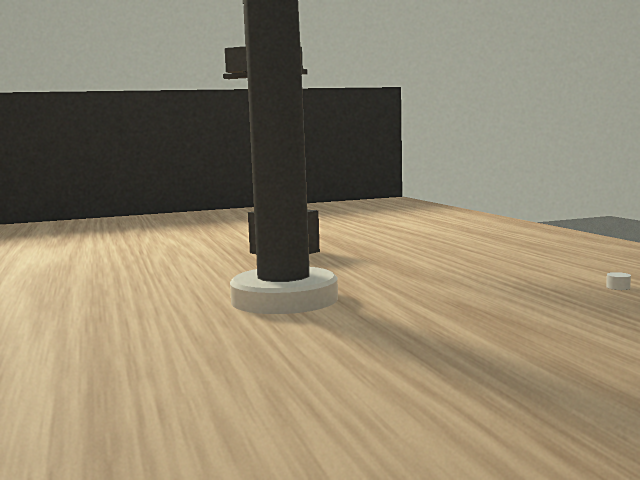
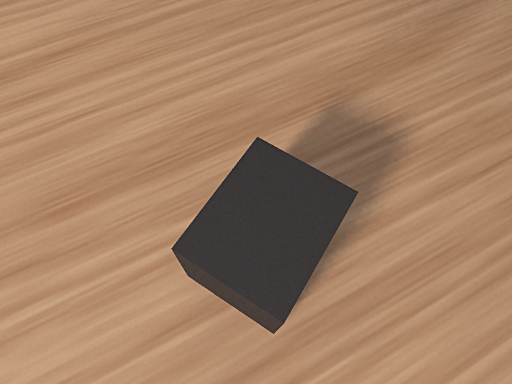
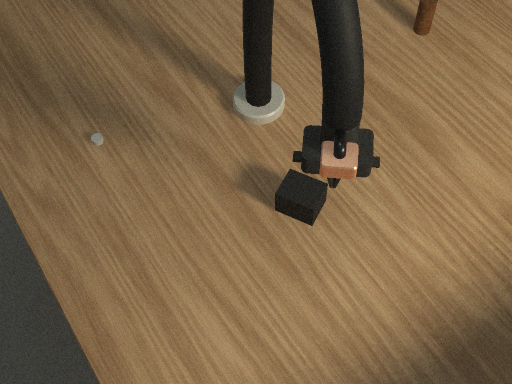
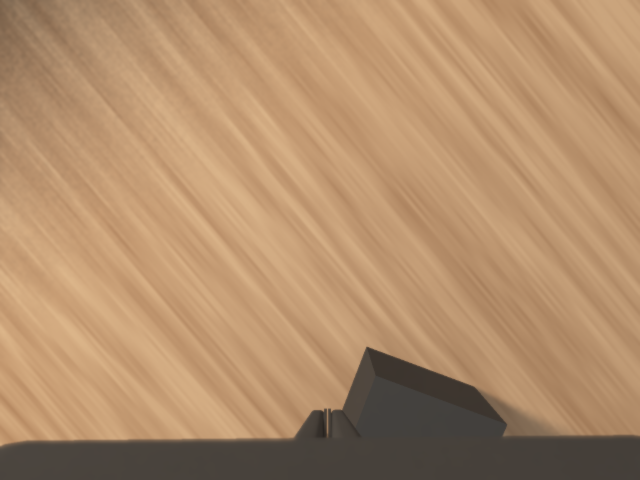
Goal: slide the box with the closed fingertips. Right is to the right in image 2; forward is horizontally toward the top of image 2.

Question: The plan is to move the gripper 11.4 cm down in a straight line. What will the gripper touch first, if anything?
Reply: Nothing
